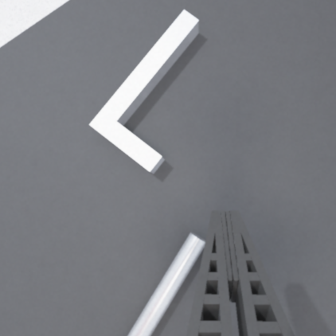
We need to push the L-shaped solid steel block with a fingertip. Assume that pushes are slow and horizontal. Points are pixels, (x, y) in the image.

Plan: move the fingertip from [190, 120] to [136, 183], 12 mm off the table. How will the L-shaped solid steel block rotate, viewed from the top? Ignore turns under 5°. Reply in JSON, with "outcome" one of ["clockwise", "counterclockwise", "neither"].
{"outcome": "clockwise"}
